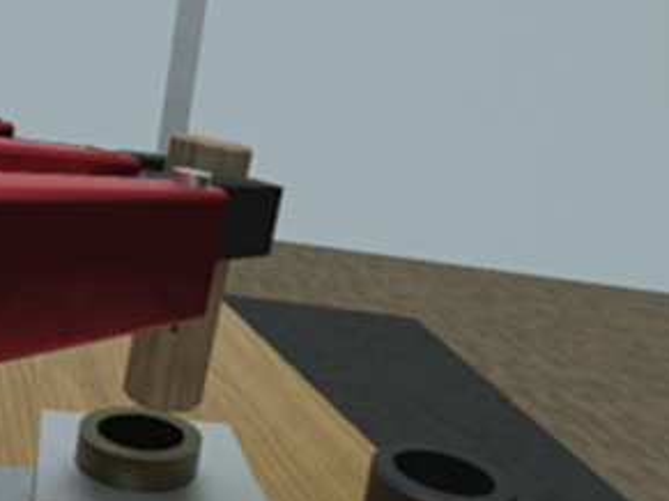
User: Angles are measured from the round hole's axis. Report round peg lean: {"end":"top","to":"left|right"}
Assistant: {"end":"top","to":"right"}

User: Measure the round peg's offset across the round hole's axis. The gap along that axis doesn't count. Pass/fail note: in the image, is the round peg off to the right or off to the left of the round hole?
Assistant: Off to the right
